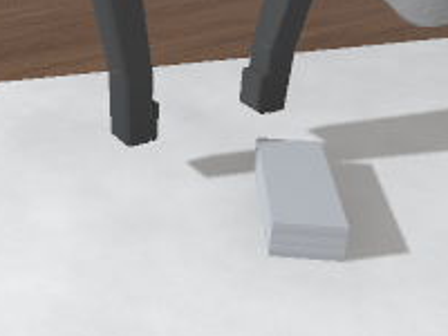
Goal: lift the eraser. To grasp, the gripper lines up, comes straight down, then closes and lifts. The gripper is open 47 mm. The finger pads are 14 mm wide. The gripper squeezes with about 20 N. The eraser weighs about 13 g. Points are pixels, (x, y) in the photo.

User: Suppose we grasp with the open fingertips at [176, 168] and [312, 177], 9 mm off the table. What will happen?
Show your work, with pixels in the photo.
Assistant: Way in: a finger hits the eraser at [321, 179].
Answer: A finger hits the eraser on the way in.
